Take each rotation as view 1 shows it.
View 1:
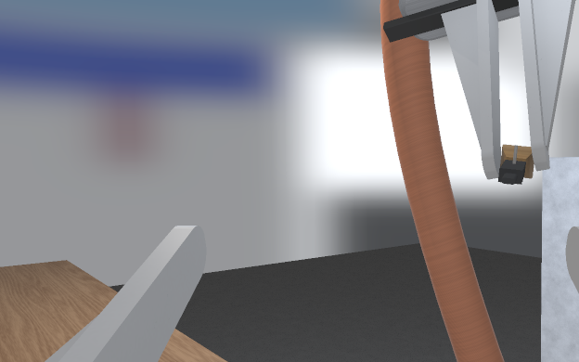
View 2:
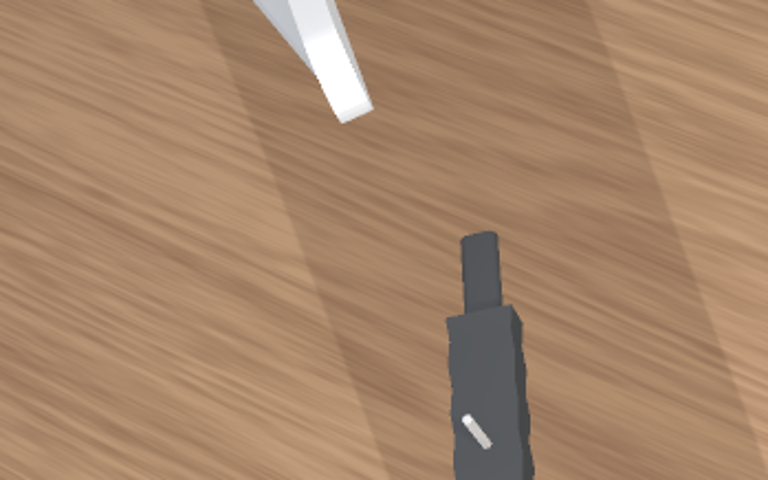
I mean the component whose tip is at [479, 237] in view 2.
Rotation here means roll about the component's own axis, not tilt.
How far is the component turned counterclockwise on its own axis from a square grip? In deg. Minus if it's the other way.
-17.0
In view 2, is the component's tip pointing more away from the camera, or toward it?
Away
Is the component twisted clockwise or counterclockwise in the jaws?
Clockwise
